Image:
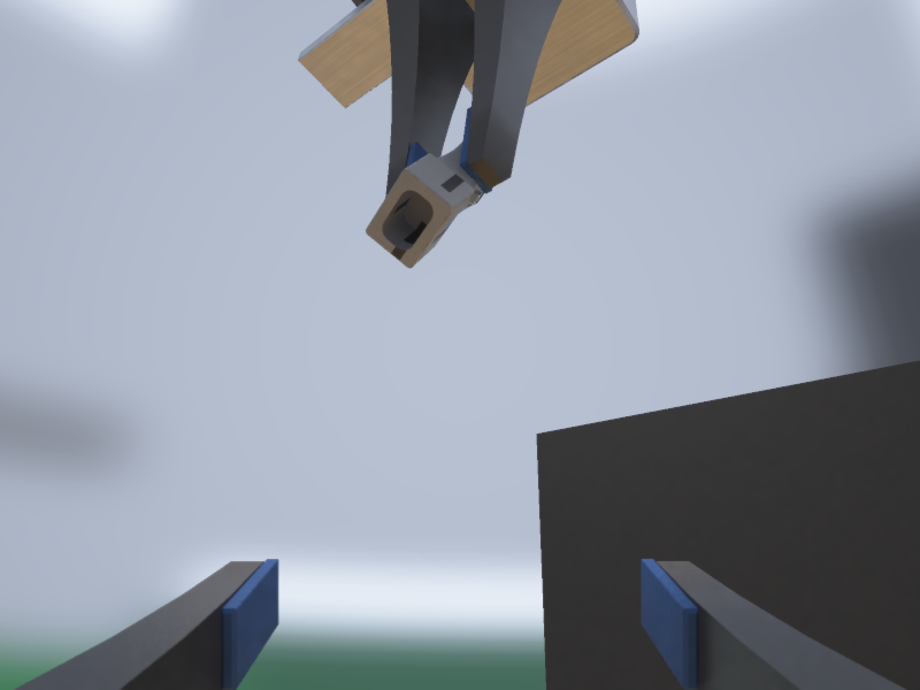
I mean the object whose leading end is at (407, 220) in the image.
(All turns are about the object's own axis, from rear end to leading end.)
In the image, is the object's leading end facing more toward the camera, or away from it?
toward
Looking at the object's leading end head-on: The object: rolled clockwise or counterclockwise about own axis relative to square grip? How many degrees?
counterclockwise, 23°
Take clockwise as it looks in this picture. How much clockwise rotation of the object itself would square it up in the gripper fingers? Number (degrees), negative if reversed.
23
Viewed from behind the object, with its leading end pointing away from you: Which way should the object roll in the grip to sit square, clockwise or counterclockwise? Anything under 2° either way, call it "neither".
counterclockwise
